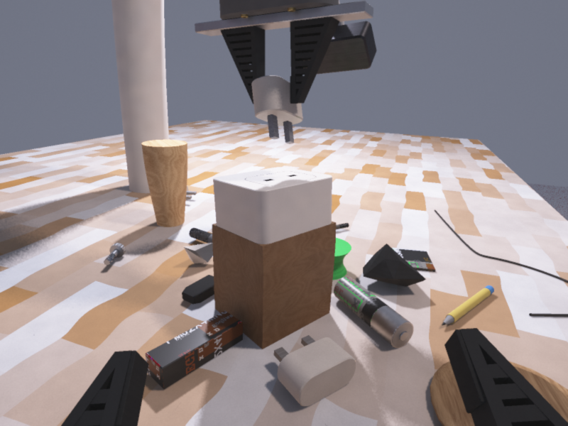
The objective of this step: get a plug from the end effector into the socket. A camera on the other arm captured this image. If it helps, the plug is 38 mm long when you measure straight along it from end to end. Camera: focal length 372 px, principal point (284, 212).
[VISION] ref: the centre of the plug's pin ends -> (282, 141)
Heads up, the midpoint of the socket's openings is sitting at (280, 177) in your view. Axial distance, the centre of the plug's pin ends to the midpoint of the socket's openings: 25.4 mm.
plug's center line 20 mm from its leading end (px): (279, 112)
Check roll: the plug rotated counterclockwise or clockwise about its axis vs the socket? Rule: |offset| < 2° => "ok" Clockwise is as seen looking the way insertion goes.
counterclockwise
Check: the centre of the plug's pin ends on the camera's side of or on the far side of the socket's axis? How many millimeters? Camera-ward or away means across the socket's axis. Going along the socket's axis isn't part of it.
Hard to tell from this view: somewhere between 6.0 mm to the camera's side and 9.0 mm to the far side. A closer look or another angle would help.
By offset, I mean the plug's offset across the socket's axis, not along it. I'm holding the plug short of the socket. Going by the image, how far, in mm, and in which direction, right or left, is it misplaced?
1.6 mm, right
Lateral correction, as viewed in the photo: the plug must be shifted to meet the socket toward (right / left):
Left
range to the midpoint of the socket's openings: 26.4 cm
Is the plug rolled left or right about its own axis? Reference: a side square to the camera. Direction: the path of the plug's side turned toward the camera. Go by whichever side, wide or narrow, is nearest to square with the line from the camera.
left
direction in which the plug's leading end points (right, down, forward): [0.11, 0.99, -0.03]
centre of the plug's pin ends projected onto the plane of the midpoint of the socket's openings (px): (283, 177)
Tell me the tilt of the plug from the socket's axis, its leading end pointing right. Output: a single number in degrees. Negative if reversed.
5
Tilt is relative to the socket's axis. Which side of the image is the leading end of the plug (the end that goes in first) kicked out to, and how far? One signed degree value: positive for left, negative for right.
-5°
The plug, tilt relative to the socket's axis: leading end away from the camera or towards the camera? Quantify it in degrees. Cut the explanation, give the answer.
18° towards
